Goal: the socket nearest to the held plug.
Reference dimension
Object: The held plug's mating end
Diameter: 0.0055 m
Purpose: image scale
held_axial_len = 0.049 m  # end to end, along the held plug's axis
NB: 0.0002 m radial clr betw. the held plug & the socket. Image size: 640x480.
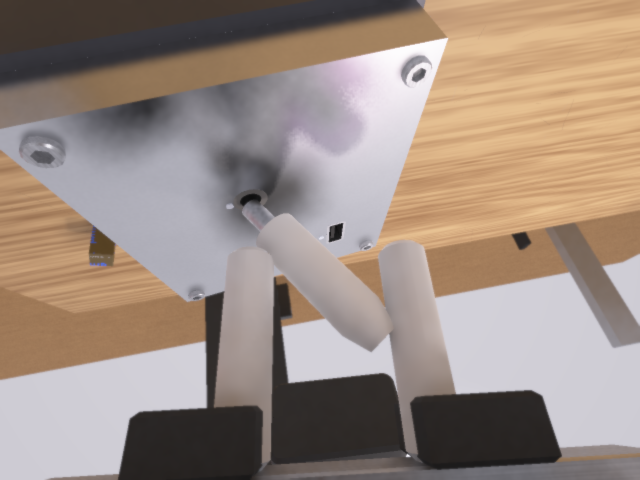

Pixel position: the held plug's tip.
(248, 205)
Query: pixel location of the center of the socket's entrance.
(250, 200)
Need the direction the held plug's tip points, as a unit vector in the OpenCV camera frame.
[-0.69, -0.64, 0.33]
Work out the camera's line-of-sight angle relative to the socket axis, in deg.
54
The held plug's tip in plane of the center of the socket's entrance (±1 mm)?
Yes
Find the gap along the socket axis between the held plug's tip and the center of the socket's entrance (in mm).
1.0
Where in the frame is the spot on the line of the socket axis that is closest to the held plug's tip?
(251, 203)
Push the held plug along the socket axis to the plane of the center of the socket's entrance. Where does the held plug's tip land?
(247, 202)
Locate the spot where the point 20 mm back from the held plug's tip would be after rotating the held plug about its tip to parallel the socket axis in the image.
(265, 271)
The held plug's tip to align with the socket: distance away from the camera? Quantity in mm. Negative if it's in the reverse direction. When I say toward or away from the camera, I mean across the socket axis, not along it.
-0.9
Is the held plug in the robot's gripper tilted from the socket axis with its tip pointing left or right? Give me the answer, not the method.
Left
